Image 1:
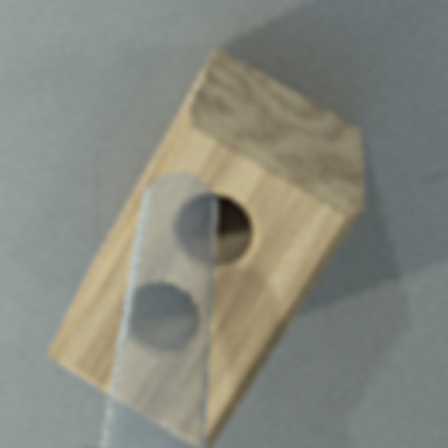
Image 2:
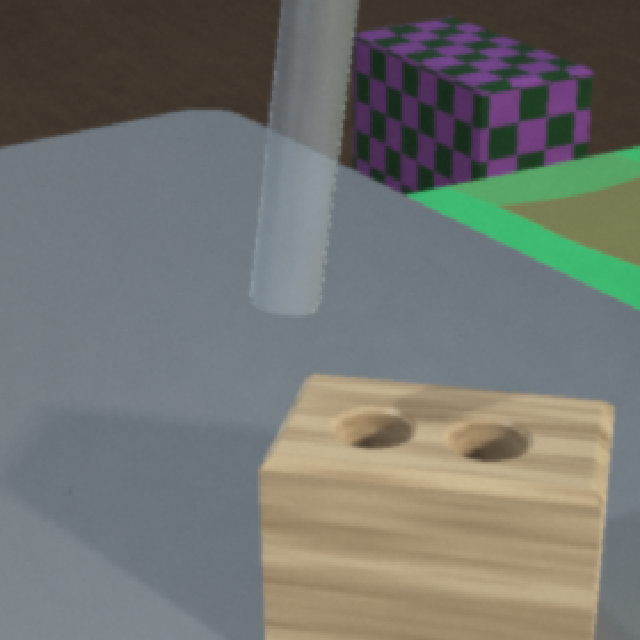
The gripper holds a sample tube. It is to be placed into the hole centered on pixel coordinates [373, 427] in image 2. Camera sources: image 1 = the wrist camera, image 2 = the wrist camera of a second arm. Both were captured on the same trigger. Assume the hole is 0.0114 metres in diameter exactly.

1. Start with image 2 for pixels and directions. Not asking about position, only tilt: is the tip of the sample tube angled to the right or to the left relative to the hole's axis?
left

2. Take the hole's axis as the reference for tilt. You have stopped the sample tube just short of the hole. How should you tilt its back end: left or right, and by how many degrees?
Left, 8°

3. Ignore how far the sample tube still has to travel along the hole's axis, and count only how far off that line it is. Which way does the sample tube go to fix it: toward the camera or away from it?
Away from the camera, 6 mm.

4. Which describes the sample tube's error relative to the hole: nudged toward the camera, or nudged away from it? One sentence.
It's nudged toward the camera.

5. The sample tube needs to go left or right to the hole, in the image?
Right

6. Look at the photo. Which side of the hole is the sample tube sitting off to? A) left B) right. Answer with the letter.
A

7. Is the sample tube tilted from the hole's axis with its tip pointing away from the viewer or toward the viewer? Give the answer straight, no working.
toward

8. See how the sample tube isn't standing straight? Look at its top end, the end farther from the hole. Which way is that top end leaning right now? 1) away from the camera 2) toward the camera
1
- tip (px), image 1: [179, 201]
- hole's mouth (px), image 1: [215, 231]
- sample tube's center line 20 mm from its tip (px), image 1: [169, 296]
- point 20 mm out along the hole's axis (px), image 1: [197, 293]
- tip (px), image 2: [284, 306]
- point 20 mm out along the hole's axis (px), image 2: [374, 302]
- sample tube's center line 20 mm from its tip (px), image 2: [301, 162]
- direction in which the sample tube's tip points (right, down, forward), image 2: [-0.09, 0.93, 0.34]
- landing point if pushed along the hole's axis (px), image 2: [288, 446]
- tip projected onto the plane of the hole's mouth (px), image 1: [201, 144]
